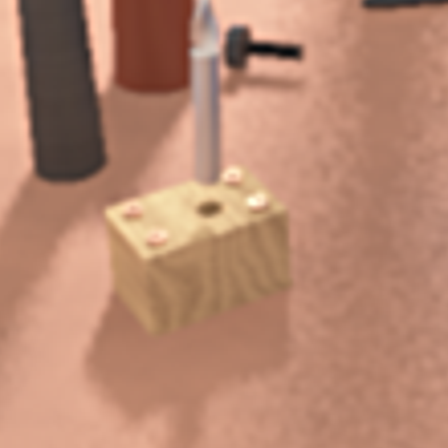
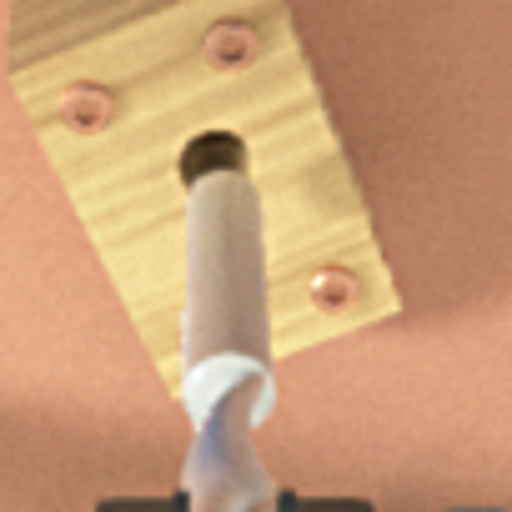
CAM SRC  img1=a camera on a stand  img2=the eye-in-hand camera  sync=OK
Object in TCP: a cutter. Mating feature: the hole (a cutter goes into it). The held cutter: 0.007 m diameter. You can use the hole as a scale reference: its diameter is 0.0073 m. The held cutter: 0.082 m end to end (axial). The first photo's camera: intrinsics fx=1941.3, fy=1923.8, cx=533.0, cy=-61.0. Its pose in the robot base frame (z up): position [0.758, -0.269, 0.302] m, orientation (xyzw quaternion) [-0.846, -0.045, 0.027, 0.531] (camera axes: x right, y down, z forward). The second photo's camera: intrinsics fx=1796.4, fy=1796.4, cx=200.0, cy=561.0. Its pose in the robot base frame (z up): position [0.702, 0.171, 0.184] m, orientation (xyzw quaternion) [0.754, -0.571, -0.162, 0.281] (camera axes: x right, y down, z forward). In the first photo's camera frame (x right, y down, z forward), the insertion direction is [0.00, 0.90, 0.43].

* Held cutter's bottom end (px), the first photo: [208, 181]
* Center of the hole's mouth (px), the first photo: [210, 208]
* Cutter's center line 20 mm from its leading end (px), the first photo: [206, 110]
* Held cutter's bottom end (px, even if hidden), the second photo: [223, 203]
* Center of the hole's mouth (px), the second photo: [216, 165]
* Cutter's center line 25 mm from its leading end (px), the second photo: [227, 327]
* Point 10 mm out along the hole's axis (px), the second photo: [225, 213]
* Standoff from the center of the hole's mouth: 8.2 mm
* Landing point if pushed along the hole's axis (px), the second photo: [216, 165]
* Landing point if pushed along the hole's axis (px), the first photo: [210, 208]
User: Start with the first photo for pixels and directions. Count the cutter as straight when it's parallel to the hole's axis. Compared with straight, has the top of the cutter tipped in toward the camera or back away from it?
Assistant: It has tipped 4 degrees back away from the camera.
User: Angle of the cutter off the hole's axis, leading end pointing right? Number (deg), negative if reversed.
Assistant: -3
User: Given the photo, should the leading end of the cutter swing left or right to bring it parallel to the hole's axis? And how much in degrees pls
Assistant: 3 deg right
